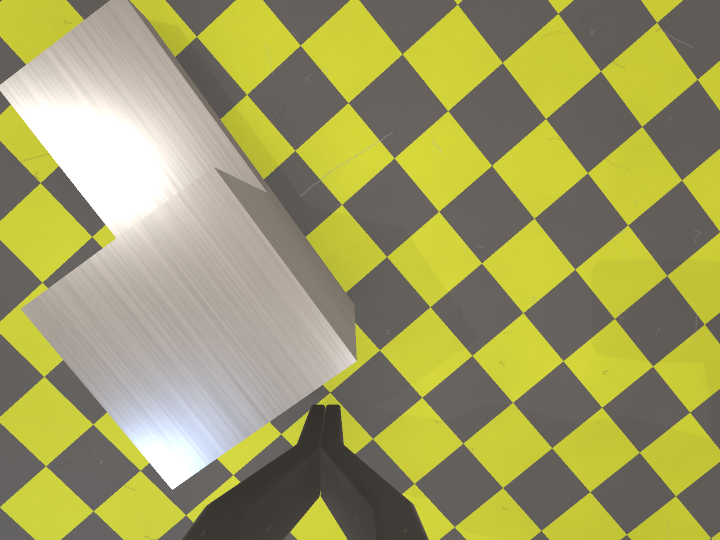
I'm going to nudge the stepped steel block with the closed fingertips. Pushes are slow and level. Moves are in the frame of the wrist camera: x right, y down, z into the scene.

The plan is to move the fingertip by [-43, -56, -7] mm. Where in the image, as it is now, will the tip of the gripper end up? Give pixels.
[213, 290]

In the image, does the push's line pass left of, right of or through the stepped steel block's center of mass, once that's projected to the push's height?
Left of it

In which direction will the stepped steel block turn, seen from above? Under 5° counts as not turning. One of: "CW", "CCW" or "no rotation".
CW
